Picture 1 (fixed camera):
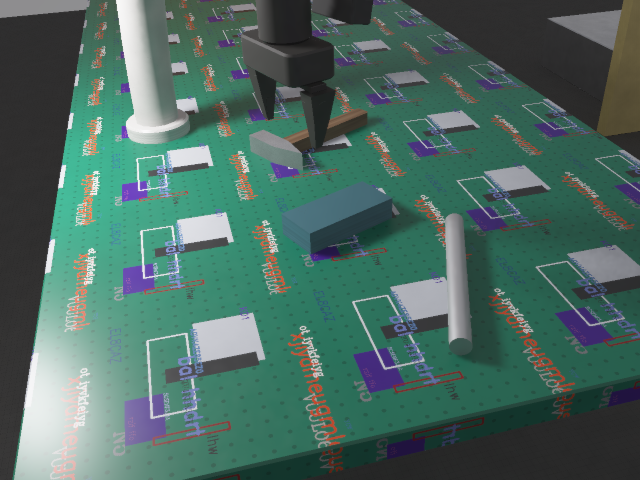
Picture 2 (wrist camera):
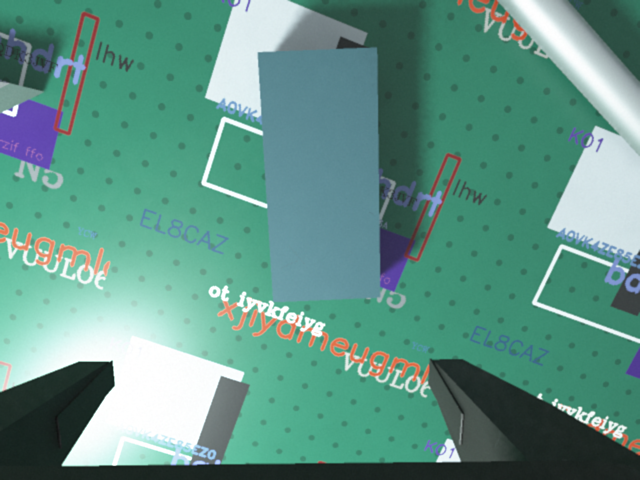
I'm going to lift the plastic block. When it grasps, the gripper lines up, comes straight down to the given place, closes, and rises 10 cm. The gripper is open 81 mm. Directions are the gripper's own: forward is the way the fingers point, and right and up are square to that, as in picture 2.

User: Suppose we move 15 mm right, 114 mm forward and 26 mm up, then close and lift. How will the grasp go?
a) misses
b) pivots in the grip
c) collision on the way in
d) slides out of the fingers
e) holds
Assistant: e

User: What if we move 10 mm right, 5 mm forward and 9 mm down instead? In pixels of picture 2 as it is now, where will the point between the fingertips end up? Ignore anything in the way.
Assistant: (311, 393)

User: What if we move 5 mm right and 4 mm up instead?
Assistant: (291, 359)

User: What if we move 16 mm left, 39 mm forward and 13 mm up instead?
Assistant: (235, 281)

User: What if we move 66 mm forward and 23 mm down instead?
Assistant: (287, 343)
